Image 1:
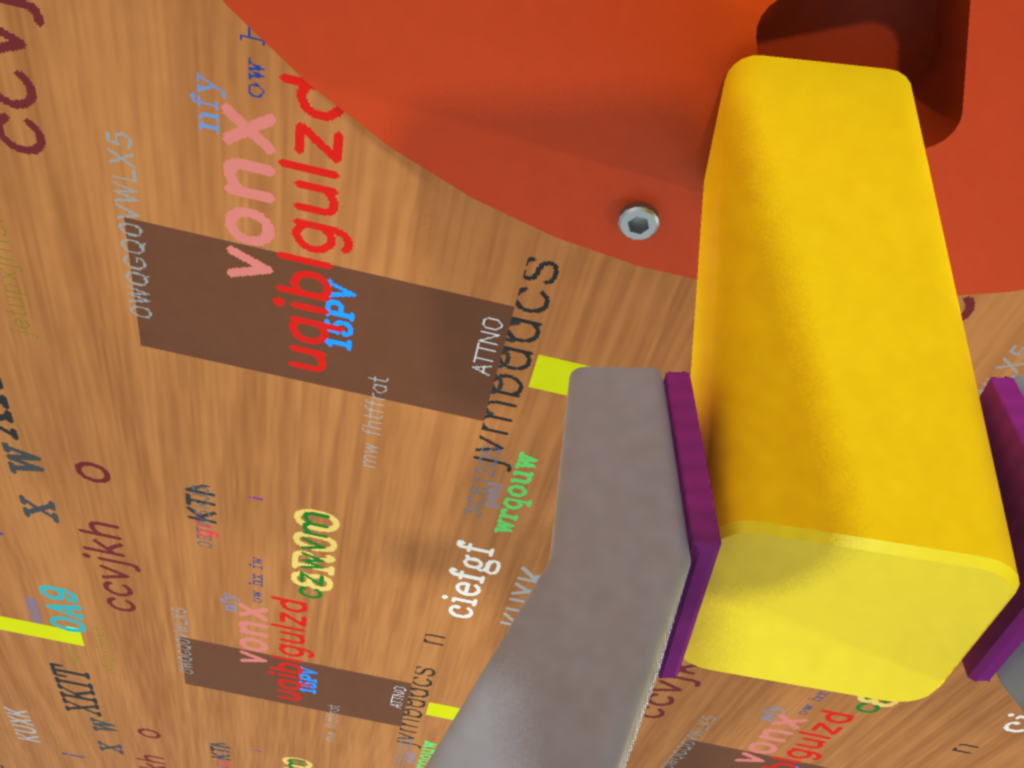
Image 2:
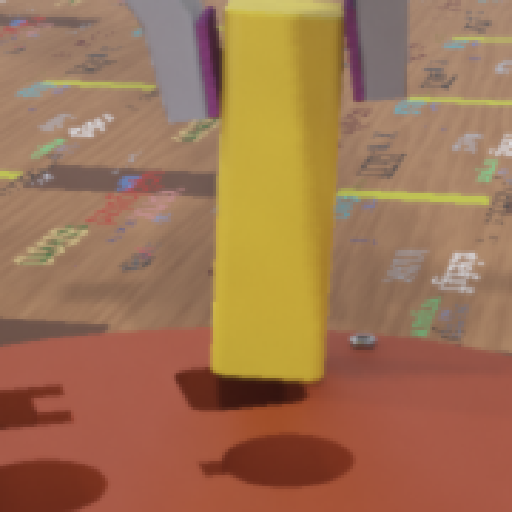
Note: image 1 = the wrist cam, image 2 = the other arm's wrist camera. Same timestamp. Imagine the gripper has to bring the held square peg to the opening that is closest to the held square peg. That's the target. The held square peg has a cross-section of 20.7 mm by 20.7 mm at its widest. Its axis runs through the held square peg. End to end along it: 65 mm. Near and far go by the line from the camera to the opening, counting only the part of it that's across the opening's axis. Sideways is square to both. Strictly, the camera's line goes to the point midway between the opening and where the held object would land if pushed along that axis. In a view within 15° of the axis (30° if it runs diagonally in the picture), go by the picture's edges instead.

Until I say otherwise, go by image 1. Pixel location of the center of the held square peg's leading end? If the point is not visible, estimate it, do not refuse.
(801, 140)
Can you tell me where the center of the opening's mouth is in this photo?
(861, 75)
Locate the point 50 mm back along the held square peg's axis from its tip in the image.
(819, 465)
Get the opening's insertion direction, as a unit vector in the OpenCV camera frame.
[0.12, -0.71, 0.69]
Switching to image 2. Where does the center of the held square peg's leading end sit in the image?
(269, 361)
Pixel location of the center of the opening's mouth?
(240, 385)
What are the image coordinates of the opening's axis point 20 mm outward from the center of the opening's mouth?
(238, 281)
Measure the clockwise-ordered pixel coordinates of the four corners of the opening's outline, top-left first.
(170, 370), (284, 360), (314, 401), (193, 413)
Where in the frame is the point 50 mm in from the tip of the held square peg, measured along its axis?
(283, 93)
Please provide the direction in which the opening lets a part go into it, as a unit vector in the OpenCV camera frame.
[-0.01, 0.91, 0.42]
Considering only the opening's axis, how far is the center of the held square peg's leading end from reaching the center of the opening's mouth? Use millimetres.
1.8 mm
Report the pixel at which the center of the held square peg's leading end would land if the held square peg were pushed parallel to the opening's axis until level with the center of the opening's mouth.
(269, 370)
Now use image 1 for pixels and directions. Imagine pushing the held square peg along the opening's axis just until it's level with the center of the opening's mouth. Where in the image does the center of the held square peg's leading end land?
(799, 132)
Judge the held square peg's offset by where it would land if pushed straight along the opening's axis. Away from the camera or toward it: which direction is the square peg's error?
Away from the camera.
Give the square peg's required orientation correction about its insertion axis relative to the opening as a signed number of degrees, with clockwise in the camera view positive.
-17°
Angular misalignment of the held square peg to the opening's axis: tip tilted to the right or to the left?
right
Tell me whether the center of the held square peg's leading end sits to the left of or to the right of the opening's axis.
left
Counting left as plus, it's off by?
7.9 mm
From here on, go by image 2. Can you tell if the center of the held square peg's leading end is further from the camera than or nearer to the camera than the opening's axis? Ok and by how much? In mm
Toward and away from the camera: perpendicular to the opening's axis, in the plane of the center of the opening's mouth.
further, 7.5 mm
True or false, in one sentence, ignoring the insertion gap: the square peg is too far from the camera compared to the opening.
True, it is too far from the camera.
